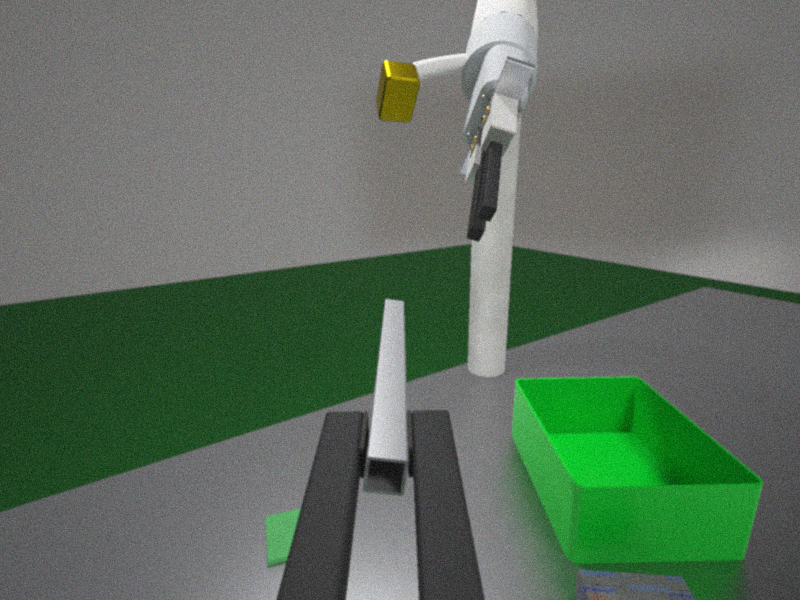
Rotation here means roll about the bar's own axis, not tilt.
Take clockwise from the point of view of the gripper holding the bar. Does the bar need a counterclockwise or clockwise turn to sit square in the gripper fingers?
counterclockwise
